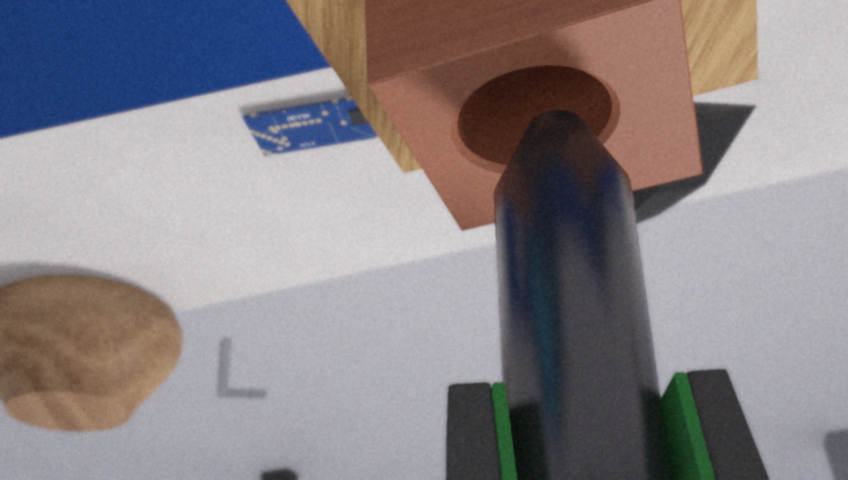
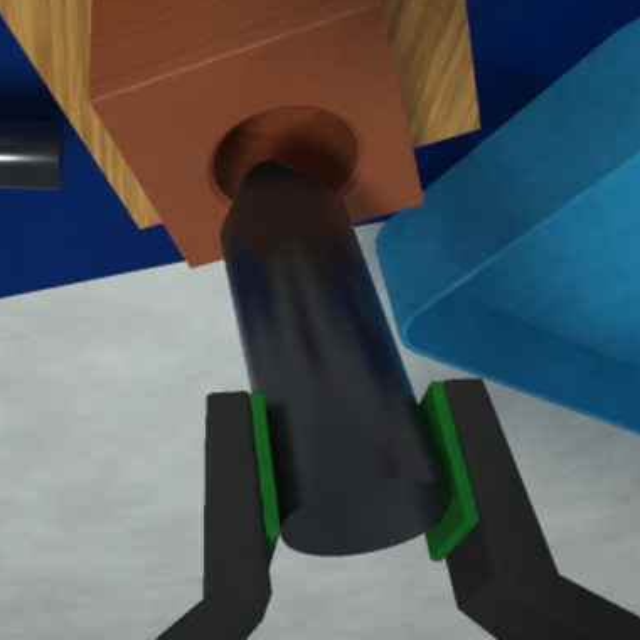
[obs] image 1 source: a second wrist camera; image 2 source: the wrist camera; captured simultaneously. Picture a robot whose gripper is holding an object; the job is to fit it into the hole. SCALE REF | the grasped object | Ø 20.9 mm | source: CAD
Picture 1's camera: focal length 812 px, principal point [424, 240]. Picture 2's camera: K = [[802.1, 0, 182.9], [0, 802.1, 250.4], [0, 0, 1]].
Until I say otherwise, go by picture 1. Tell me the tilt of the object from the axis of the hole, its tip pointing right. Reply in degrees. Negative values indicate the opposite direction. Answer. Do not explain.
4
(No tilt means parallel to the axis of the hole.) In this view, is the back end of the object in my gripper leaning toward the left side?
Yes
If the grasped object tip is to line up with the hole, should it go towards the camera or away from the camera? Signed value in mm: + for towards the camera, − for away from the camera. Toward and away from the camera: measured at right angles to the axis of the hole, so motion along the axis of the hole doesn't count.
-0.3
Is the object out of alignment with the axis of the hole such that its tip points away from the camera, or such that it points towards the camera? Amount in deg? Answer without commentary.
2° towards
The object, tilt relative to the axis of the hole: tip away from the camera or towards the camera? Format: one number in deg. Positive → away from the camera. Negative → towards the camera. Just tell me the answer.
-2
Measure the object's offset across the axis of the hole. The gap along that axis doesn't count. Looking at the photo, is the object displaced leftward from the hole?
No
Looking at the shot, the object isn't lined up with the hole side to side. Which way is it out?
Right
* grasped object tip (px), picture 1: [555, 126]
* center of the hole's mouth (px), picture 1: [535, 124]
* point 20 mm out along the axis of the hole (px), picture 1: [552, 228]
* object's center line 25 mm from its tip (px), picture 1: [568, 265]
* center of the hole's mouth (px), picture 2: [286, 167]
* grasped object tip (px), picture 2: [269, 178]
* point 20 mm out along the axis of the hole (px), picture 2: [303, 257]
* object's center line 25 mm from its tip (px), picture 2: [300, 288]
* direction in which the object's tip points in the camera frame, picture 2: [-0.12, -0.73, 0.68]
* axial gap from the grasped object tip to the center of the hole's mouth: 1.4 mm
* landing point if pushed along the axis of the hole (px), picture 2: [268, 172]
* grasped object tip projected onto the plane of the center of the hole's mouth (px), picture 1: [554, 120]
